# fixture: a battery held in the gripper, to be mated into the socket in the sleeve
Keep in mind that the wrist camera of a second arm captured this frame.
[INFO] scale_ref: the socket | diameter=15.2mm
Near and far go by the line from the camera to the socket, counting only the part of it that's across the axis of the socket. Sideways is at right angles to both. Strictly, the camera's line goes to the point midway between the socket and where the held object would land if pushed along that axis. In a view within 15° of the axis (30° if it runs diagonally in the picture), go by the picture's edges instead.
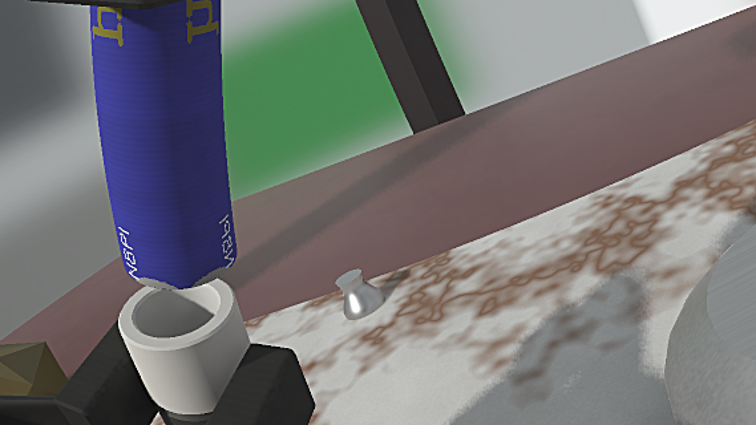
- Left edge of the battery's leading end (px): (124, 267)
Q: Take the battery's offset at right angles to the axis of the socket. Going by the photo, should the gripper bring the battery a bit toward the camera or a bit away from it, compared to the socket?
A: A bit away from the camera, 22.8 mm.
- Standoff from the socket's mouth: 20.8 mm
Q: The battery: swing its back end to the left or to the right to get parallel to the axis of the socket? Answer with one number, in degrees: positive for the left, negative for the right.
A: +6
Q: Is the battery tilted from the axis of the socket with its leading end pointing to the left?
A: Yes
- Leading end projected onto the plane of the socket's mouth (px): (227, 387)
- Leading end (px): (180, 257)
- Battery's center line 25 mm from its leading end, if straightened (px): (132, 45)
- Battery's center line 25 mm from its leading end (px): (156, 44)
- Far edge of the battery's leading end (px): (170, 229)
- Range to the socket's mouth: 10.4 cm
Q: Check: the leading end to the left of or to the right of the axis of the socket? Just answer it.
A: Right
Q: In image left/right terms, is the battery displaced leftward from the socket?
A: No
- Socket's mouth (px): (175, 307)
